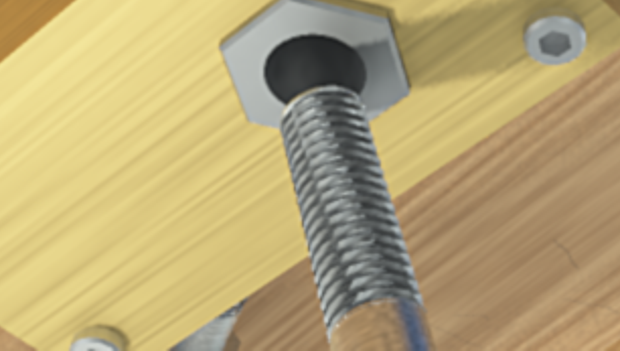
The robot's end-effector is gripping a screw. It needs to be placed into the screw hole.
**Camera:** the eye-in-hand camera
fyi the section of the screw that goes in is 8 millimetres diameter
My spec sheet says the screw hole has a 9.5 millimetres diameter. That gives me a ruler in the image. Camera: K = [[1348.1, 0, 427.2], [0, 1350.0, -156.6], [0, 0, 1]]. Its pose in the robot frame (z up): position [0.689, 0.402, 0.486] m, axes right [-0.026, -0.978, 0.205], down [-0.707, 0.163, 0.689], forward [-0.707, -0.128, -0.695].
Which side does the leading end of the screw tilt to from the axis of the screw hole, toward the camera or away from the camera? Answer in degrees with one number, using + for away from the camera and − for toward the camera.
-4
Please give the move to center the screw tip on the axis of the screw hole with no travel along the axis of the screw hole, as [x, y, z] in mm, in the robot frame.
[2.1, 0.5, -0.7]
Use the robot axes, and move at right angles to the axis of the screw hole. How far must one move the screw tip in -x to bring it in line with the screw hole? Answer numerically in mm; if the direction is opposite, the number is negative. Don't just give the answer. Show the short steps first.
Move right ≈ -1.0 mm, along [-0.15, -0.96, 0.24]
Move away from the camera ≈ -2.1 mm, along [-0.96, 0.20, 0.20]
x: -1.0 × -0.15 + -2.1 × -0.96 = 2.2 mm
Final answer: -2.2
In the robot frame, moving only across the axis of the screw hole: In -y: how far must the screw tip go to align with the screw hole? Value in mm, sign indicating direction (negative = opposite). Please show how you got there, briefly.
Move right ≈ -1.0 mm, along [-0.15, -0.96, 0.24]
Move away from the camera ≈ -2.1 mm, along [-0.96, 0.20, 0.20]
y: -1.0 × -0.96 + -2.1 × 0.2 = 0.5 mm
Final answer: -0.5
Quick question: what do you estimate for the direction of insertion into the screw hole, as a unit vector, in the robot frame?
[-0.24, -0.20, -0.95]
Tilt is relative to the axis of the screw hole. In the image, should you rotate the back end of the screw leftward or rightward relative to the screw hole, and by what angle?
Leftward, 16°
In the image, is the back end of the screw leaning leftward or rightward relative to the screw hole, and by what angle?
Rightward, 16°
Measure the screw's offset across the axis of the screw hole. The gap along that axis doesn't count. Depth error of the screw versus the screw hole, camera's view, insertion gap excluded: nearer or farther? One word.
farther
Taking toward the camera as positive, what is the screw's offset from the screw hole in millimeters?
-2.1 mm
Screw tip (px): (321, 115)
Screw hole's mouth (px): (315, 74)
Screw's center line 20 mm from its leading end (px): (371, 303)
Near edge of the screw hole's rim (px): (319, 34)
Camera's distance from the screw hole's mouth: 12.5 cm
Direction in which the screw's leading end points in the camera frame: [-0.26, -0.58, 0.77]
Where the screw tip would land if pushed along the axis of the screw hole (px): (323, 92)
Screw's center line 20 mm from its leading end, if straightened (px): (302, 293)
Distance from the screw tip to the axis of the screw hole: 2.3 mm
